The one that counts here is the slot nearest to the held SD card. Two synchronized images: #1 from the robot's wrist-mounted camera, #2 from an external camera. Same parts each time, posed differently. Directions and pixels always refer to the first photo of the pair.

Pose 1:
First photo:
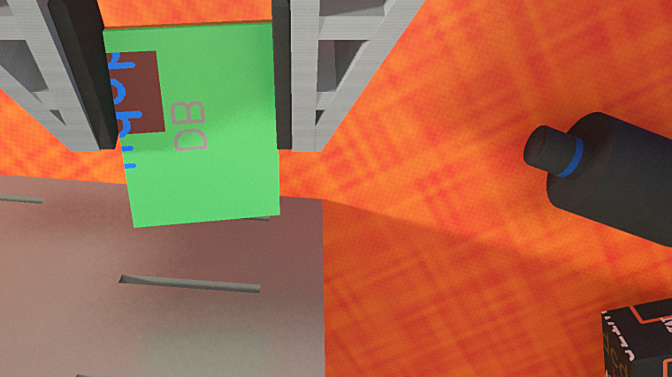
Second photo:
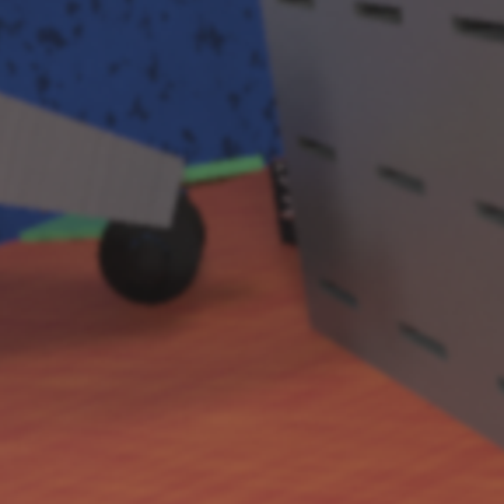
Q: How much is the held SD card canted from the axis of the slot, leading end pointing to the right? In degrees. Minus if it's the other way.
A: 4
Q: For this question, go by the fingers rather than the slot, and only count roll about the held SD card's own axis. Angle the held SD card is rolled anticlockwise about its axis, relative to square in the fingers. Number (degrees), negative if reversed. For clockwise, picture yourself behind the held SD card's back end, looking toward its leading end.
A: 10
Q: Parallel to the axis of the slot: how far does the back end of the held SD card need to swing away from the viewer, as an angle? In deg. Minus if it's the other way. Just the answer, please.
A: 0
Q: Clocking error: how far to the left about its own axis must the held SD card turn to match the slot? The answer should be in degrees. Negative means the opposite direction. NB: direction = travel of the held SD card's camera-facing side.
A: 11
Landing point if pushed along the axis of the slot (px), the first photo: (207, 279)
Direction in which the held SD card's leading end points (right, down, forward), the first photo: [0.00, 0.84, 0.53]

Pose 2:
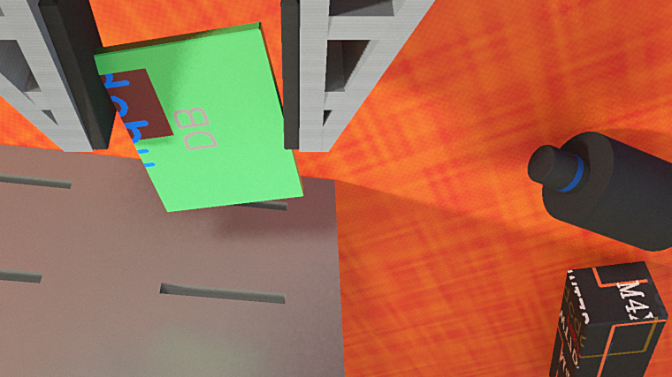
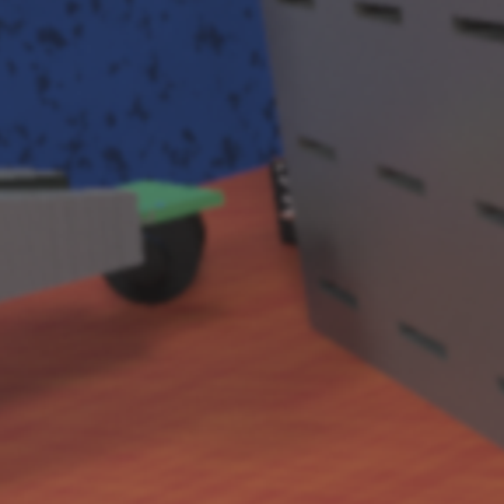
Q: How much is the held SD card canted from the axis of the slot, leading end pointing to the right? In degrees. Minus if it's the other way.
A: 19
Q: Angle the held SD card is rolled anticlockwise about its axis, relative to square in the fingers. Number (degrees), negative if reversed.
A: -1
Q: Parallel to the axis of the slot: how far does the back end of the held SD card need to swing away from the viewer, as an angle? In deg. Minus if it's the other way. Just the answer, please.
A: -1
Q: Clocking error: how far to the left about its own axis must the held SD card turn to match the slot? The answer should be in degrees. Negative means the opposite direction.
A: -1
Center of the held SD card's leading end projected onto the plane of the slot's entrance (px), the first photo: (226, 279)
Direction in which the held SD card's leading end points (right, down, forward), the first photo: [0.19, 0.65, 0.74]
